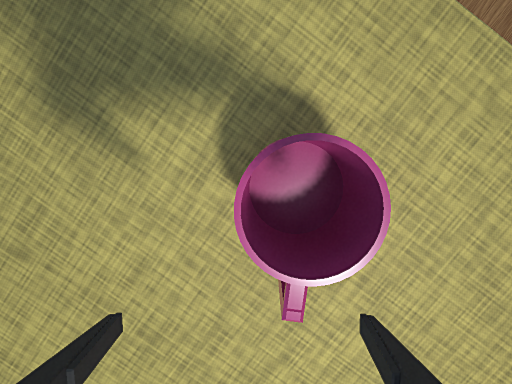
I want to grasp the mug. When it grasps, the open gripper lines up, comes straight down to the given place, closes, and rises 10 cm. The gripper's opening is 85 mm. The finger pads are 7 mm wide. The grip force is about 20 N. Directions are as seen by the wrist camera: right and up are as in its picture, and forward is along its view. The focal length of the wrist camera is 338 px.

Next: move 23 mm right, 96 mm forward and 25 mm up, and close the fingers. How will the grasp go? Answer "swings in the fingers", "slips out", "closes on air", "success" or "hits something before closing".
hits something before closing
